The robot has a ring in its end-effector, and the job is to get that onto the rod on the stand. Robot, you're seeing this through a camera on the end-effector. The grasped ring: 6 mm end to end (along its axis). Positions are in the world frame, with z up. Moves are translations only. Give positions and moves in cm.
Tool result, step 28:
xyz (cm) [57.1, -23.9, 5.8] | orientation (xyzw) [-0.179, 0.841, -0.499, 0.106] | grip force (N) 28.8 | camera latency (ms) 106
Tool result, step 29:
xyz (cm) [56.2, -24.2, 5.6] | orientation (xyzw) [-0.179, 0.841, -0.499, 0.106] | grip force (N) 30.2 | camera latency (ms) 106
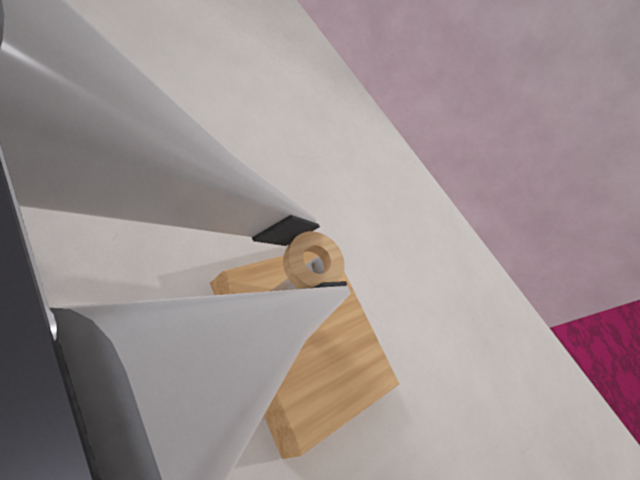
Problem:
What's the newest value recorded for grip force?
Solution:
30.2 N

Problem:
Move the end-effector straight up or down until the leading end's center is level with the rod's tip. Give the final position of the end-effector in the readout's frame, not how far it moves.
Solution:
[56.2, -24.2, 5.4]

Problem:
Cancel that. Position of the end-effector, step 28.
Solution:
[57.1, -23.9, 5.8]

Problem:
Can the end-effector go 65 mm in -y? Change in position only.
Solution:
[0.0, -6.5, 0.0]
